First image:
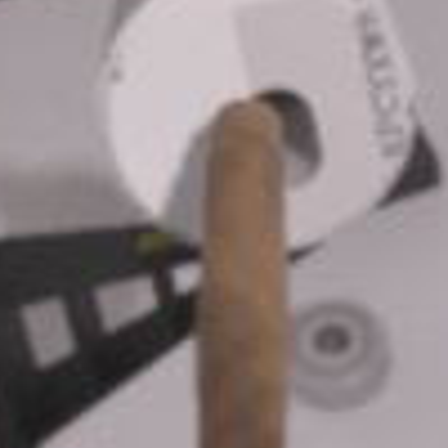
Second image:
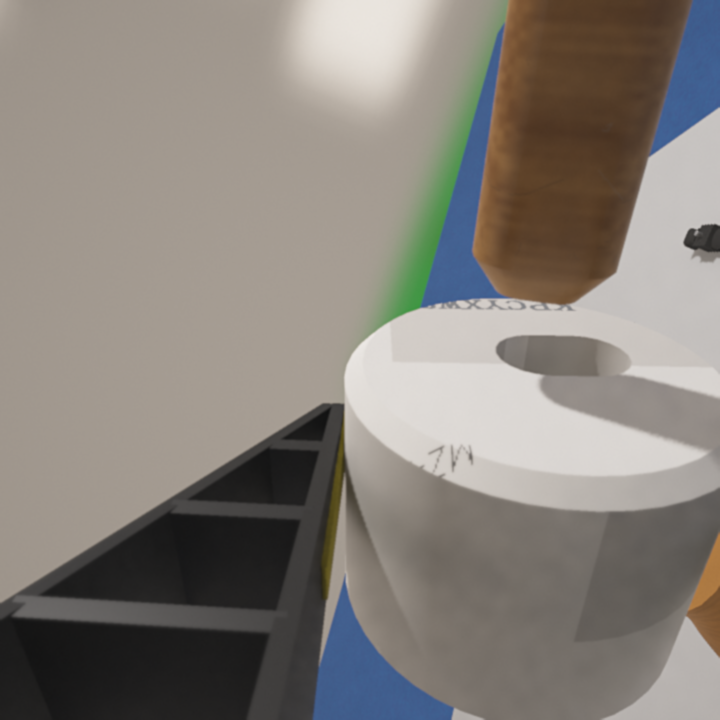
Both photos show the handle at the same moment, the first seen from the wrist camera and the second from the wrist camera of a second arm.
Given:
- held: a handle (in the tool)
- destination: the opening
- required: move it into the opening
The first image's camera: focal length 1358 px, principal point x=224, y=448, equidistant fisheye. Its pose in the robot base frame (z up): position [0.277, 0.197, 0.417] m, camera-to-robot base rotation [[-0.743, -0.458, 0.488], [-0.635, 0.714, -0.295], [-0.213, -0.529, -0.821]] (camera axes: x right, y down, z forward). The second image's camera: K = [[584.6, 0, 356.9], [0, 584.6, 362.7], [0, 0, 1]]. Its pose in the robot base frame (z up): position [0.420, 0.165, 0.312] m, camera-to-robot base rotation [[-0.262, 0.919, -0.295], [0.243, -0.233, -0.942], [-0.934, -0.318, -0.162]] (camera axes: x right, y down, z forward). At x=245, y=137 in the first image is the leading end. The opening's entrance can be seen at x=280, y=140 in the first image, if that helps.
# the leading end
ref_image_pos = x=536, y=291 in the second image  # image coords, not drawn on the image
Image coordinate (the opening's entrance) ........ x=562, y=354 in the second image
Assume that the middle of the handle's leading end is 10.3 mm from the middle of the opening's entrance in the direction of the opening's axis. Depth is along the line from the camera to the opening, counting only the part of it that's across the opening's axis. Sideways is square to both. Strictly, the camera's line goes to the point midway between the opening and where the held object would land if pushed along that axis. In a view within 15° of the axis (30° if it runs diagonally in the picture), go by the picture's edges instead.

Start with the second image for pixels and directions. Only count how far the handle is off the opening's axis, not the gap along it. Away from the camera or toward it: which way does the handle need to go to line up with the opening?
away
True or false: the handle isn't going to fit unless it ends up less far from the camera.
False
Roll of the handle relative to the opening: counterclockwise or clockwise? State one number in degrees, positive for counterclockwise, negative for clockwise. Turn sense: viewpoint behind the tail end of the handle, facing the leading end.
-13
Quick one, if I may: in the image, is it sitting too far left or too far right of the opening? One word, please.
left
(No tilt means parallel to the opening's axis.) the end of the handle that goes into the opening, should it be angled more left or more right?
right
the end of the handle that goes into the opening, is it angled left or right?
left
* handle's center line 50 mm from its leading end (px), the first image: x=243, y=329
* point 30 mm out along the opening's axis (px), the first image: x=291, y=229
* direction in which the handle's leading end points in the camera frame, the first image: [0.02, -0.62, 0.78]
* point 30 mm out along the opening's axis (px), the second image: x=610, y=103
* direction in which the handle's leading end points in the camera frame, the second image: [-0.04, 0.86, 0.51]
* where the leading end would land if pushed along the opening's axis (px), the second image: x=523, y=369
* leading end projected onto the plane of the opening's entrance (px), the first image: x=244, y=110
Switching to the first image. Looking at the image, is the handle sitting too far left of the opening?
Yes
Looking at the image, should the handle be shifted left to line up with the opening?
No
